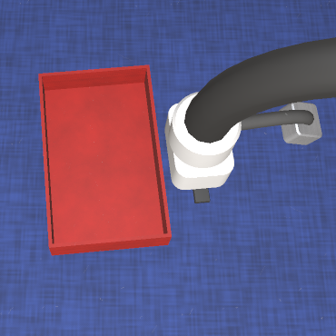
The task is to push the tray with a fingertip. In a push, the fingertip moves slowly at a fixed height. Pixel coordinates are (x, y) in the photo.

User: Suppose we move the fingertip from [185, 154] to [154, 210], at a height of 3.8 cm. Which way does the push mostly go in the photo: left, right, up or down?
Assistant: down

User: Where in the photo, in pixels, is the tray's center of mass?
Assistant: [101, 159]

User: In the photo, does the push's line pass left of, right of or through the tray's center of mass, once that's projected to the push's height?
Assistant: Right of it

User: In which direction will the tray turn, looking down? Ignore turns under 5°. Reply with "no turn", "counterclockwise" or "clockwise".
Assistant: clockwise
